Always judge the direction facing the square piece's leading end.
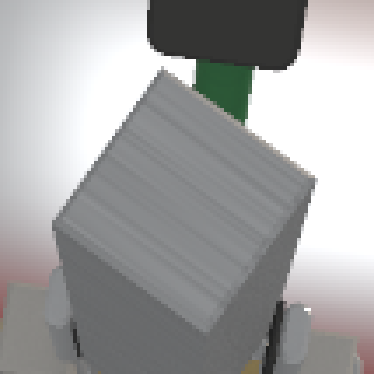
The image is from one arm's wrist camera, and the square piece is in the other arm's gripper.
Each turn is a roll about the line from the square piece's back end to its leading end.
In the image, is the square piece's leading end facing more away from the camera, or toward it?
toward
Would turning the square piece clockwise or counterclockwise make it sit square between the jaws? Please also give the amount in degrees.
counterclockwise, 26 deg
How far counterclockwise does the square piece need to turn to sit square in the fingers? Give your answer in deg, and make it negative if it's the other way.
+26
